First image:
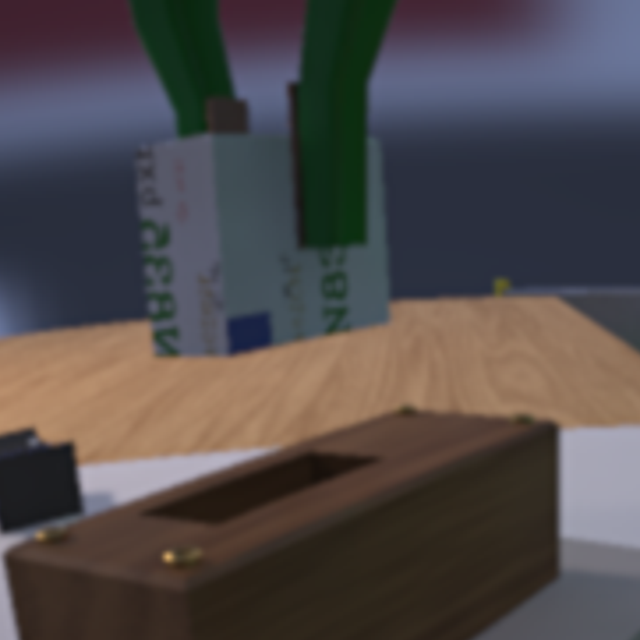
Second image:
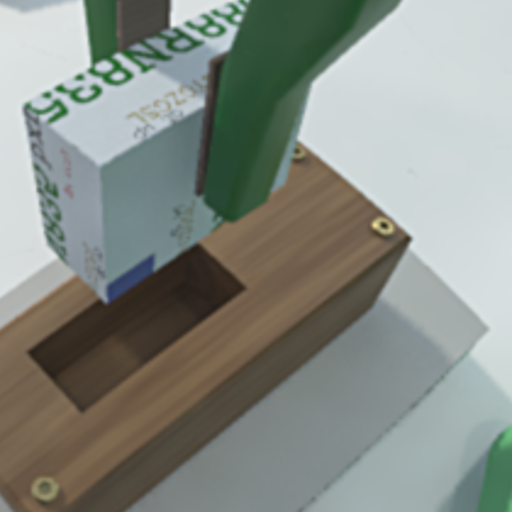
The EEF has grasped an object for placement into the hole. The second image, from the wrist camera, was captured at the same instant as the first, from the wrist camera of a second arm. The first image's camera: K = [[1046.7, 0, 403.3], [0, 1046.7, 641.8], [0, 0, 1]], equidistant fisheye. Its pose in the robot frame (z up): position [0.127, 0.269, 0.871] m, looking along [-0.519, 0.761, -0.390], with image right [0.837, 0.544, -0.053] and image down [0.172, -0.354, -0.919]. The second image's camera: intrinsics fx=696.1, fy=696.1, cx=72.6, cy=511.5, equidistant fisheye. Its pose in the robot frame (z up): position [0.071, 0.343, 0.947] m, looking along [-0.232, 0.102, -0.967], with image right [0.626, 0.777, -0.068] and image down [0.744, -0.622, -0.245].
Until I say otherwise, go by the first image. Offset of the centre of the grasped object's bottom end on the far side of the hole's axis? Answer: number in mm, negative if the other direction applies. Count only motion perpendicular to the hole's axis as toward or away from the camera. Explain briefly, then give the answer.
The first image: bottom at (279, 338), hole at (269, 483)
The second image: bottom at (170, 210), hole at (139, 317)
Let g be the gap along the axis, d the offset away from the first image's camera, and s the offset to the right in the first image
s ≈ 3.6 mm
In the first image it looks 23.3 mm out along the axis: 0.97 g + 0.24 d = 23.3
In the second image it looks 18.7 mm out along the axis: 0.5 g + 0.86 d - 0.1 s = 18.7
Solving: g = 21.7 mm, d = 9.6 mm
=> 9.6
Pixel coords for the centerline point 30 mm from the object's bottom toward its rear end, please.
(266, 153)
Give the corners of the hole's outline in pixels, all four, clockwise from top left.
(135, 514), (309, 451), (387, 458), (217, 525)
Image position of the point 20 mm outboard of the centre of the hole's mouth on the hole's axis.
(257, 357)
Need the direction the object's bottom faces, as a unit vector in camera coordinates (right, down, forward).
[0.05, 0.92, 0.39]
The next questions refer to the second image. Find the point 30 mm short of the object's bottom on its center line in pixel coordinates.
(180, 78)
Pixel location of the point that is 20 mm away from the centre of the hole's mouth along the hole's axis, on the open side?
(141, 257)
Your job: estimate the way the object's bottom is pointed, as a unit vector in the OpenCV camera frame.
[0.07, 0.24, 0.97]
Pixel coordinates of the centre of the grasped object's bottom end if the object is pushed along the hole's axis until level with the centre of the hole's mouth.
(164, 279)
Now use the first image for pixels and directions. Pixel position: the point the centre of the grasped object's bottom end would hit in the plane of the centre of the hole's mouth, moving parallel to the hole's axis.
(290, 467)
